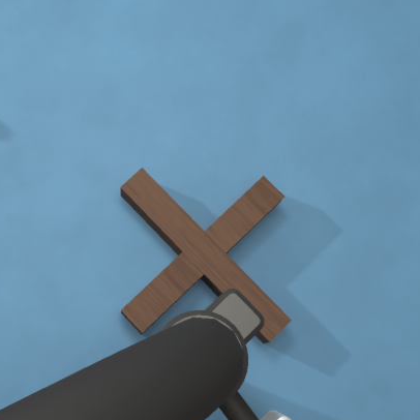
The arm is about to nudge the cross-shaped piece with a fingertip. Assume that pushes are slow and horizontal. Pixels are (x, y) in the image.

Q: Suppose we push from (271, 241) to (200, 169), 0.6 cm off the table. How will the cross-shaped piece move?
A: It slides, and turns counterclockwise by about 40° (seen from above).
